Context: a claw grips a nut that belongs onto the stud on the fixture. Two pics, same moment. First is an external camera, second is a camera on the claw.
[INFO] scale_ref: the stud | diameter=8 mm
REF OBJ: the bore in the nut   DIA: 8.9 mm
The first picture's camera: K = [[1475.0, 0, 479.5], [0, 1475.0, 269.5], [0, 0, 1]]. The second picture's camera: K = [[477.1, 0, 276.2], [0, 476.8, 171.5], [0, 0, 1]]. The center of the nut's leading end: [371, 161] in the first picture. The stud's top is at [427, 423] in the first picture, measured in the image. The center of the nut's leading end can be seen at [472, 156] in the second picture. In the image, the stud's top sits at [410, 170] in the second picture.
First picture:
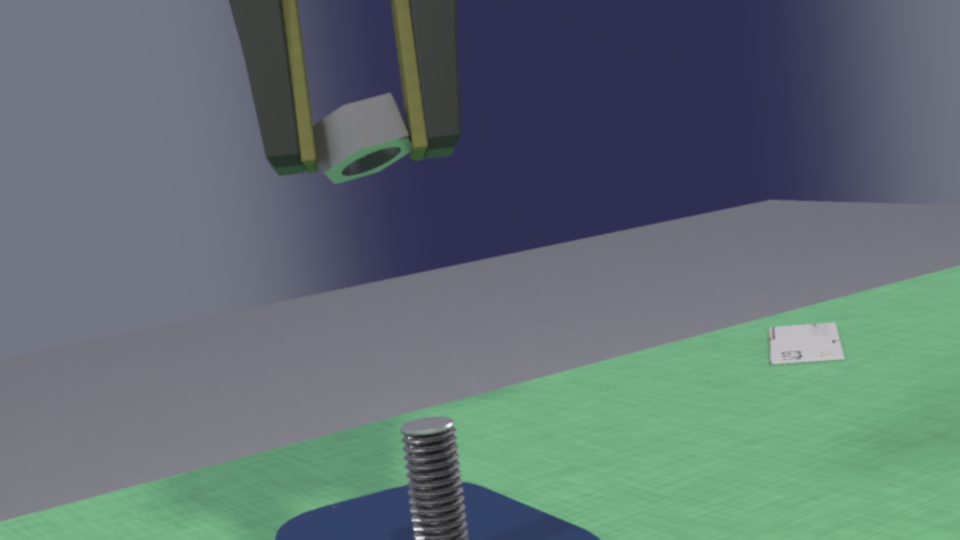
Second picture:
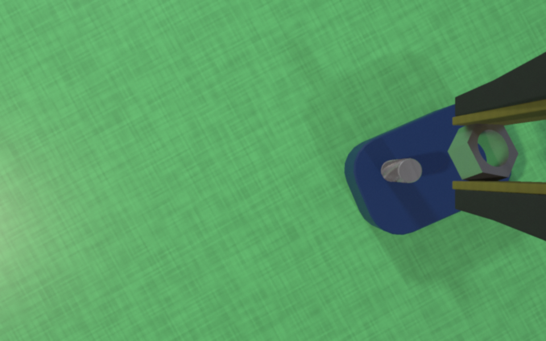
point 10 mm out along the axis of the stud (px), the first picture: [419, 354]
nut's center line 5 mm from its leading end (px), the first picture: [357, 129]
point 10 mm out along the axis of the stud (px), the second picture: [421, 170]
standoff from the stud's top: 37.3 mm
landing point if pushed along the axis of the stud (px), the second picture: [419, 160]
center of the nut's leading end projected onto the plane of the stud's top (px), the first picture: [403, 421]
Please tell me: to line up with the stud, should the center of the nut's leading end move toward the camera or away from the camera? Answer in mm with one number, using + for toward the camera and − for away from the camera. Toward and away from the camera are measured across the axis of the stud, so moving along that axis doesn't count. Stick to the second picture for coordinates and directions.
3.0
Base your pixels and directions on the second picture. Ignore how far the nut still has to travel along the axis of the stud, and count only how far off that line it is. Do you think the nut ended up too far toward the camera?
No
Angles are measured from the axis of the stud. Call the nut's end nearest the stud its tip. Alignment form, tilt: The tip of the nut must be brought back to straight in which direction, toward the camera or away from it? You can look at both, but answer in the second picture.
The tip must be brought back 19° away from the camera.
